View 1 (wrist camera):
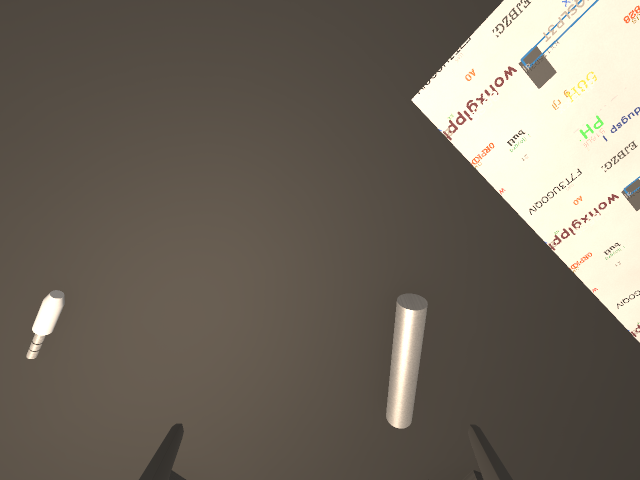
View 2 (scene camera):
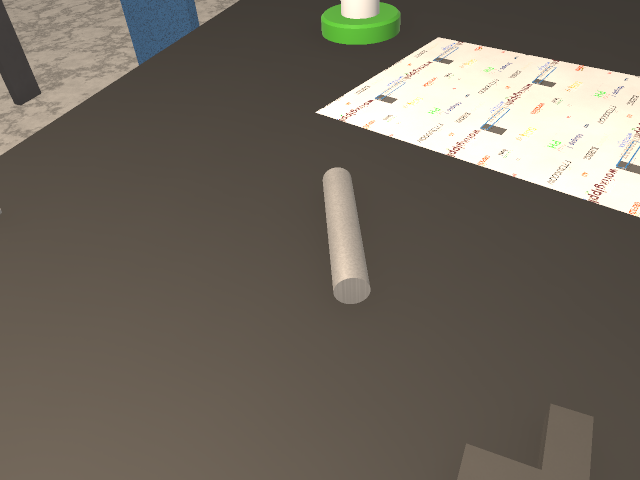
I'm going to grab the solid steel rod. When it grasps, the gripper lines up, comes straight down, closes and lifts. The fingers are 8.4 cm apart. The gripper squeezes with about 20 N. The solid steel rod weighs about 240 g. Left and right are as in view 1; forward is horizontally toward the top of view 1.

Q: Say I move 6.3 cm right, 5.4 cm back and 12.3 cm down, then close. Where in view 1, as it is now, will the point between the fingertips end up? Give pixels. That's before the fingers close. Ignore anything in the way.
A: [417, 321]

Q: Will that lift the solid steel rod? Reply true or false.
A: true
